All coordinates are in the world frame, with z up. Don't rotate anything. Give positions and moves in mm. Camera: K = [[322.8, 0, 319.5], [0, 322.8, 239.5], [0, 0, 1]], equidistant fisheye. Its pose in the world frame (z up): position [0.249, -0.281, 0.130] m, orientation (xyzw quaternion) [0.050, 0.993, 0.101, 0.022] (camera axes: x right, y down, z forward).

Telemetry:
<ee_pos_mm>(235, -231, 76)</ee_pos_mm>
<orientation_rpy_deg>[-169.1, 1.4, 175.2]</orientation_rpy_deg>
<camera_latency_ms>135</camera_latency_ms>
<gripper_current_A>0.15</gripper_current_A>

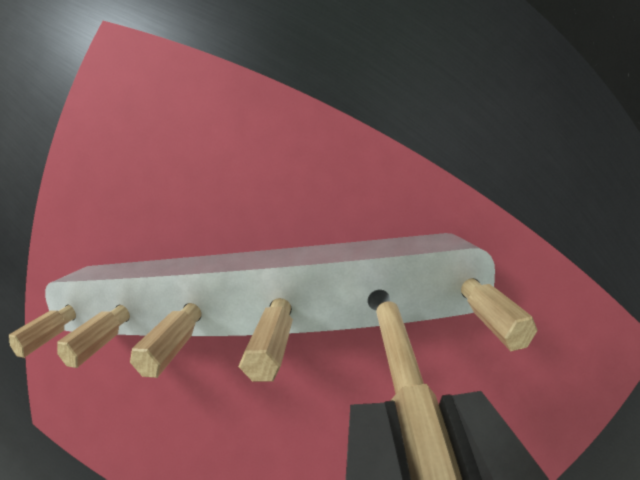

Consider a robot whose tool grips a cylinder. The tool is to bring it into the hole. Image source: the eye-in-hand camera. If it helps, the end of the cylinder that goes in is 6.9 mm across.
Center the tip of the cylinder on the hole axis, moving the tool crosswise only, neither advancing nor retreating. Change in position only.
(1, 1, 0)
